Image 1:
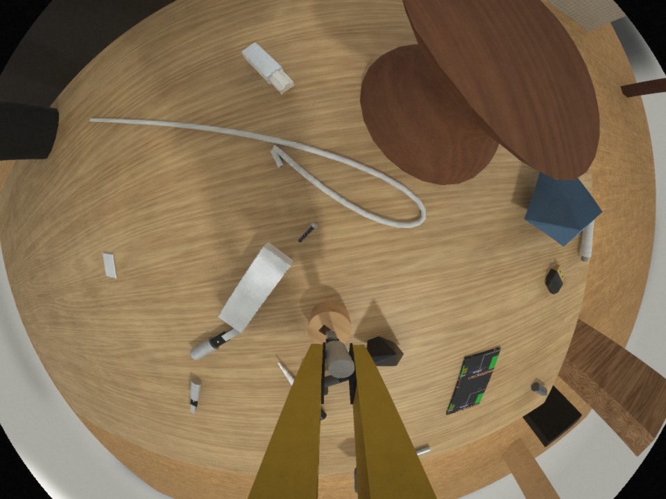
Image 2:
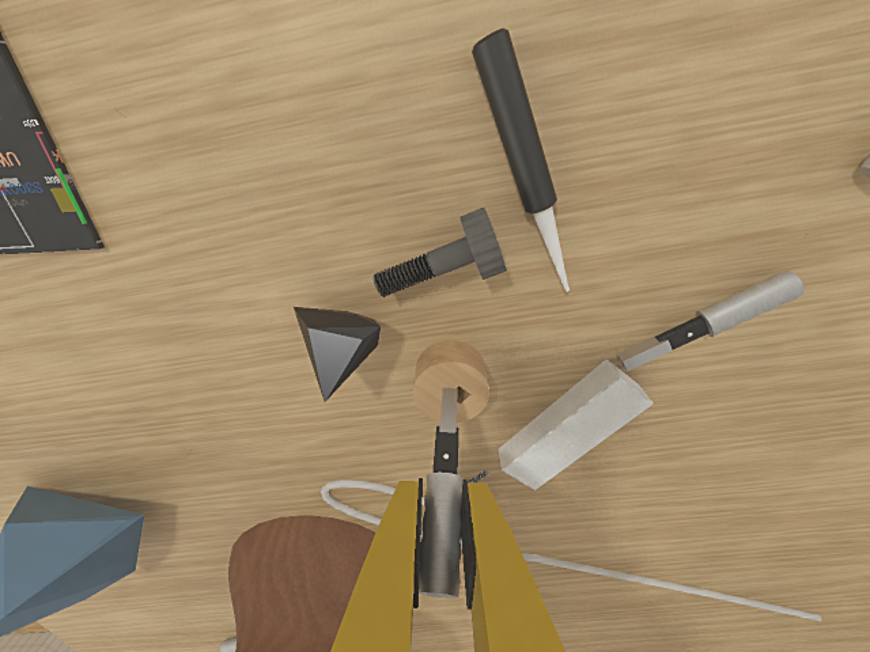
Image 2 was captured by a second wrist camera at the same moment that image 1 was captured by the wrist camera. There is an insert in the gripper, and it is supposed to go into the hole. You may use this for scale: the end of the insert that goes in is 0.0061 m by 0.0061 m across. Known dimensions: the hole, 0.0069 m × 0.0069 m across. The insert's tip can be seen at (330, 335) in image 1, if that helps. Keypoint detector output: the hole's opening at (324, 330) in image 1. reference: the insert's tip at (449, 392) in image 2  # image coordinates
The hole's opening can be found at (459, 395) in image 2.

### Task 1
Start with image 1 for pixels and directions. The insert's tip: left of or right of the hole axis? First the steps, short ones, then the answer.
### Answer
Tip at (330, 335), hole at (324, 330)
Gap along the axis ≈ 2.1 mm
Pushed straight in, it lands at (330, 333)
Its miss has a component of 5.8 px right
Scale that way ≈ 1.35 px/mm
Offset = 5.8 / 1.35 = 4.3 mm
Answer: right
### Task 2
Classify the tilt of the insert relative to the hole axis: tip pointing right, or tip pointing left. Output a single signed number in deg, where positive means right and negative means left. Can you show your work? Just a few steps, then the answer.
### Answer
Tip at (330, 335)
50 mm back along its center line: (337, 356)
If it were straight, that would be at (332, 382)
The difference has a component of 5.4 px right
At about 1.84 px/mm, that's 5.4 / 1.84 = 2.9 mm
Its rear end leans asin(2.9 / 50) = 3° that way, so its tip points left
Answer: -3
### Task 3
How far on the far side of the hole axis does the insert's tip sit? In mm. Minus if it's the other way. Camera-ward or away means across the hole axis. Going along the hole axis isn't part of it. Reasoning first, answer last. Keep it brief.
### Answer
Image 1: tip at (330, 335), hole at (324, 330)
Image 2: tip at (449, 392), hole at (459, 395)
Let g be the gap along the axis, d the offset away from image 1's camera, and s the offset to the right in image 1
s ≈ 4.3 mm
In image 1 it looks 3.7 mm out along the axis: 0.54 g + 0.84 d - 0.02 s = 3.7
In image 2 it looks -1.5 mm out along the axis: 0.62 g - 0.78 d - 0.07 s = -1.5
Solving: g = 2.1 mm, d = 3.2 mm
Answer: 3.2
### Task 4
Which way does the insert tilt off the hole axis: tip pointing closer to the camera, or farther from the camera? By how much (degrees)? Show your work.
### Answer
If it were straight, the insert would be seen about 34° from end-on
It's seen about 14° from end-on
Its rear end leans 34 - 14 = 20° closer to the camera, so its tip points farther from the camera
Answer: farther, 20°
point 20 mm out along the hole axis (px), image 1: (324, 345)
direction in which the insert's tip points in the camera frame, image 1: [-0.08, 0.13, 0.99]
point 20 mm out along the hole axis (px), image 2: (461, 428)
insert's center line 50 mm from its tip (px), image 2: (442, 524)
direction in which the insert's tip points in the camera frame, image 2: [0.08, -0.74, 0.67]
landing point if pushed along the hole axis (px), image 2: (449, 388)
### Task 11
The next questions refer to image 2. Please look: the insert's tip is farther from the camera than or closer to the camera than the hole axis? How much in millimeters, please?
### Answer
closer, 3.5 mm
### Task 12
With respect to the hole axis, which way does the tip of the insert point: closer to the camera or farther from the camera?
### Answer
closer
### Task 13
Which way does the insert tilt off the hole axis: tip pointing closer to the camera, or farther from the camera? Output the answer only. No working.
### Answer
closer
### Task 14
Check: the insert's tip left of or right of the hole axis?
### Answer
left
